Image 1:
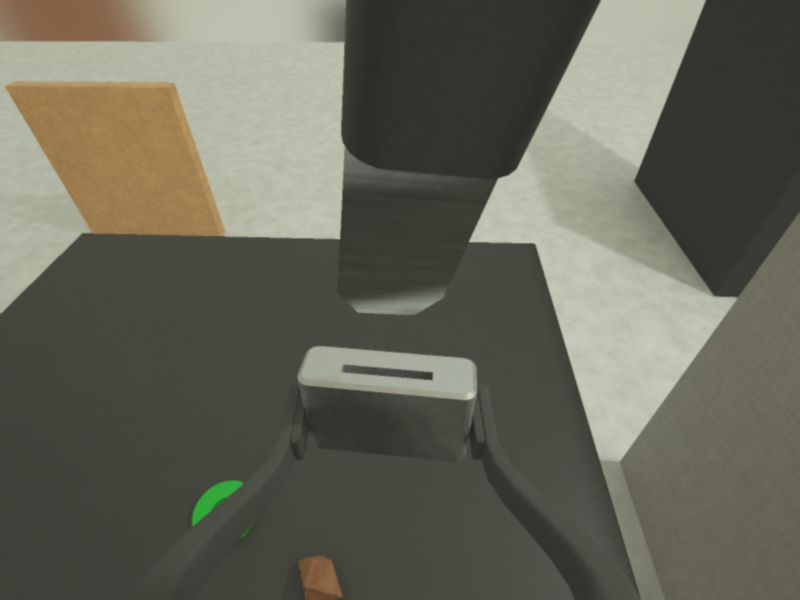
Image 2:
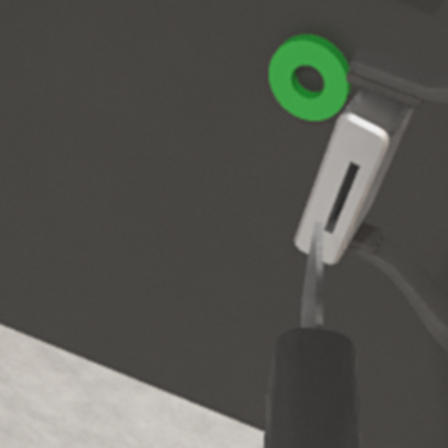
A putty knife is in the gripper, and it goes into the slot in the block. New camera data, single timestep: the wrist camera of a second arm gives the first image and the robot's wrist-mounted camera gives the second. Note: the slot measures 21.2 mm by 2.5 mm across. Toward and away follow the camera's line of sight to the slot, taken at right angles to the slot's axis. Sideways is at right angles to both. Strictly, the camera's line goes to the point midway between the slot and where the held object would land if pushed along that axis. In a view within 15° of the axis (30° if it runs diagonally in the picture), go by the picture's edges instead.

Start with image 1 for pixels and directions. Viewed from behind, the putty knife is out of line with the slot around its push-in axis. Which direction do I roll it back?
Clockwise

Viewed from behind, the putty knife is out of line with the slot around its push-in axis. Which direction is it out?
Counterclockwise

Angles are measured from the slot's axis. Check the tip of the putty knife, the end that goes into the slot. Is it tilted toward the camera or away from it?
Away from it

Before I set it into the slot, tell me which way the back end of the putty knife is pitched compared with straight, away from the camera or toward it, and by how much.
Toward the camera by 19.9°

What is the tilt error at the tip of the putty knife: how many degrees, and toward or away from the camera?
19.9° away from the camera

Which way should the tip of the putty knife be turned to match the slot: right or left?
Right
